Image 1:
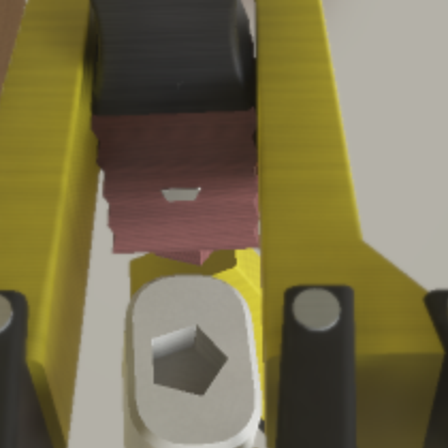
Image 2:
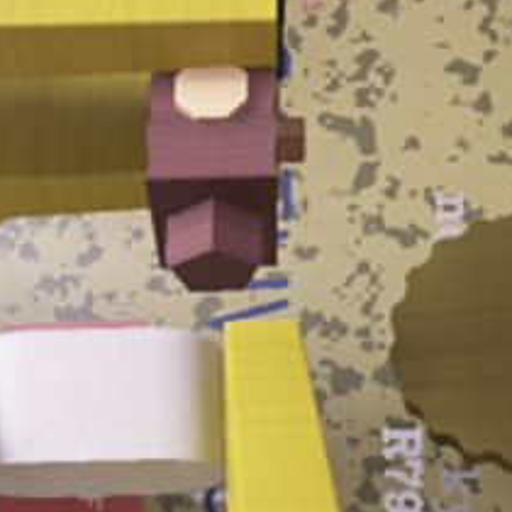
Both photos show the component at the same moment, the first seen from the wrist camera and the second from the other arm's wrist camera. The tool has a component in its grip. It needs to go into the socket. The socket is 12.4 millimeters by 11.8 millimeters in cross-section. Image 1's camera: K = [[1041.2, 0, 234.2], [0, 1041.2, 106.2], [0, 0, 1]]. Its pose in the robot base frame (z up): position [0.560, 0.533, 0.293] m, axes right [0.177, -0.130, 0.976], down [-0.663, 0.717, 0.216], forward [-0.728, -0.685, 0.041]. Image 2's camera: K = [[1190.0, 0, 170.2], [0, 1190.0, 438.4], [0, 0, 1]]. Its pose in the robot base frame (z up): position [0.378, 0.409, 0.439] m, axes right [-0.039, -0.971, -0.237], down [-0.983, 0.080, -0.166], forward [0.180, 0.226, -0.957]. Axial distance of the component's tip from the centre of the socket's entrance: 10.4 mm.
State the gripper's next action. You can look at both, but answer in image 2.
Swing the component's tail end 3 degrees left and 7 degrees to the near side, pivoting on its tip. Twist it 4 degrees counterclockwise, as seen from its tail end. Move the component 1.59 cm left and 0.08 cm to the far side. Then push it straight in.
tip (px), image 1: [188, 236]
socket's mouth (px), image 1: [186, 359]
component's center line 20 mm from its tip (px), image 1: [181, 151]
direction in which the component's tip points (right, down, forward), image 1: [0.02, 0.70, 0.71]
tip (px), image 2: [214, 273]
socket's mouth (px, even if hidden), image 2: [90, 356]
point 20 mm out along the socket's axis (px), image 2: [89, 208]
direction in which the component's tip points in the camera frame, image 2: [-0.02, 0.93, -0.37]
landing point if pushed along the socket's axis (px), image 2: [217, 351]
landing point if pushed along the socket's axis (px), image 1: [183, 273]
